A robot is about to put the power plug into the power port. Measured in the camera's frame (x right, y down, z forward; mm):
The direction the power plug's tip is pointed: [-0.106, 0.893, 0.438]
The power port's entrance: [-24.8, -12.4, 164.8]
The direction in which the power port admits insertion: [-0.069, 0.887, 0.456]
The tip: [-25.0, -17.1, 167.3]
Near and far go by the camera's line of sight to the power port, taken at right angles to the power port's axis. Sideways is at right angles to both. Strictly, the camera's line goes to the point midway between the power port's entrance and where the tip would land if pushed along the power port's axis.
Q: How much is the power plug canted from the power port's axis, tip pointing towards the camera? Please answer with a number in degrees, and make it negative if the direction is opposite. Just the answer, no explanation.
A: 1
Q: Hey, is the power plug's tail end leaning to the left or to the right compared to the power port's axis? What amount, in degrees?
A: 2° right
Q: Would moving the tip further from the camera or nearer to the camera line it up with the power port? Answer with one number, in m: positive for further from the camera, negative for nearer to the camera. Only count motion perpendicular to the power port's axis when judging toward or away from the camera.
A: -0.0044
